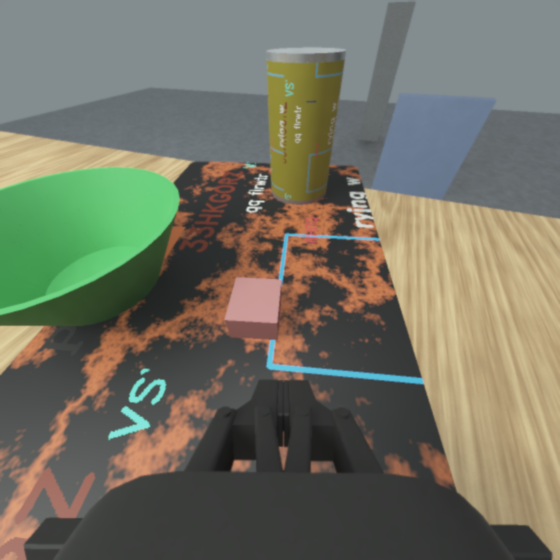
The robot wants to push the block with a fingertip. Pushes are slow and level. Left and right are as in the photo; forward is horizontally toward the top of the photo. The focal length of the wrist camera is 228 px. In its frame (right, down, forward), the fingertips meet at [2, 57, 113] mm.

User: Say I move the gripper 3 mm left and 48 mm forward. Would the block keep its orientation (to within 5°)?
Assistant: No

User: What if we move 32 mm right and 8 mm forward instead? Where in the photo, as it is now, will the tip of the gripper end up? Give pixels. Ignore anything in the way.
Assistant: [345, 376]

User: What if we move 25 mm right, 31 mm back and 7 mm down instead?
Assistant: [343, 477]

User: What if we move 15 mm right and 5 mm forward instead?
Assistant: [312, 382]

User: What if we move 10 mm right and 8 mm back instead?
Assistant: [305, 412]
